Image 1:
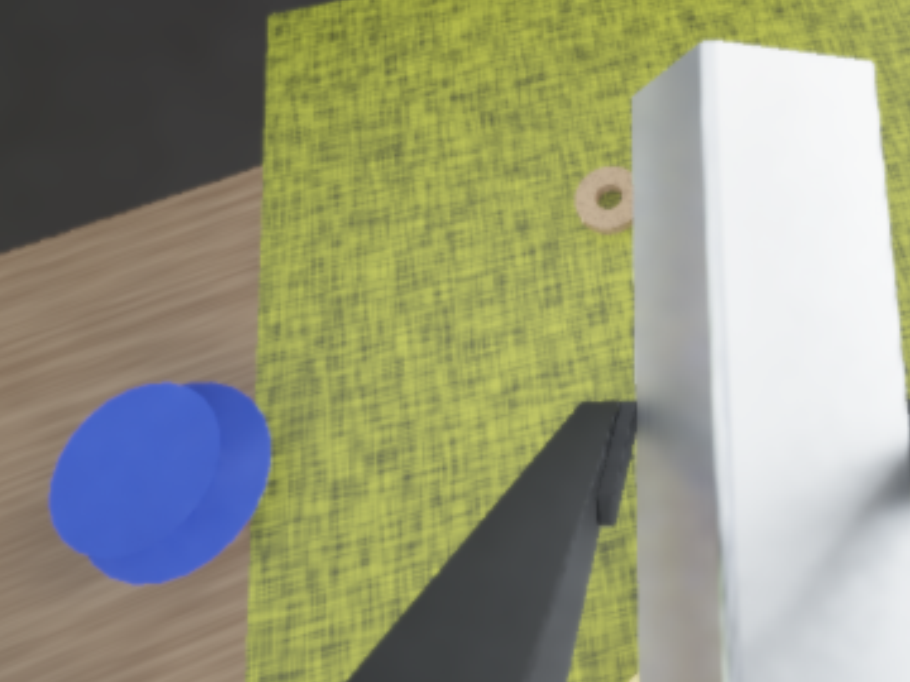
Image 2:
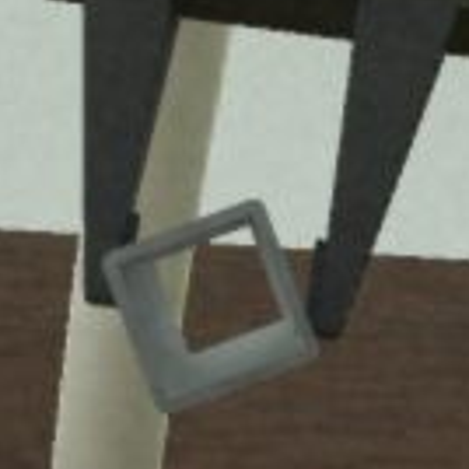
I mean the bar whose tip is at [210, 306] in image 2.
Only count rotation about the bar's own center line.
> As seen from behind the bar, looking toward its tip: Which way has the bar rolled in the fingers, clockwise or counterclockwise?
clockwise
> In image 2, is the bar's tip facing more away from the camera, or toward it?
toward
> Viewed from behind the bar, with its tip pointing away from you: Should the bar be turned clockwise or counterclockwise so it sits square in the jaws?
counterclockwise
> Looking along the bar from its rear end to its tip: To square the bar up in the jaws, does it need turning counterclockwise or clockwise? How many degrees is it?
29 degrees counterclockwise
